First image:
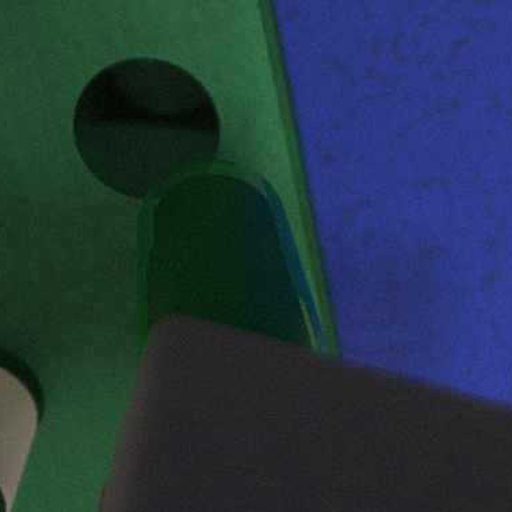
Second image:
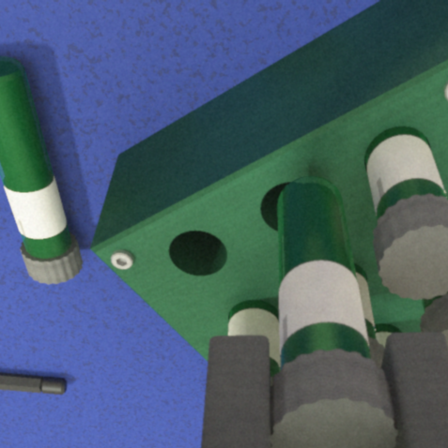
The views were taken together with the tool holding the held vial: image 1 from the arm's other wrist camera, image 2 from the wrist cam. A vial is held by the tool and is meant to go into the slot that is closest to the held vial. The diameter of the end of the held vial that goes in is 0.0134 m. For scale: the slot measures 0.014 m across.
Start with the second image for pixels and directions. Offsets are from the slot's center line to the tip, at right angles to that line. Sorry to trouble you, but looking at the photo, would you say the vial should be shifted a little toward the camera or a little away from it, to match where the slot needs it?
away

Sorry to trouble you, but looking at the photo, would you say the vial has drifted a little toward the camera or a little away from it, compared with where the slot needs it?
toward

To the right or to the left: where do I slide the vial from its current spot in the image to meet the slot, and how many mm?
To the left, 4 mm

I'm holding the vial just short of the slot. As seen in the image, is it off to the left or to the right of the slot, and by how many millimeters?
To the right, 4 mm

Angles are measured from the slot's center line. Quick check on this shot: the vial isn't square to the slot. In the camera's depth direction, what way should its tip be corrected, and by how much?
Toward the camera, 6°
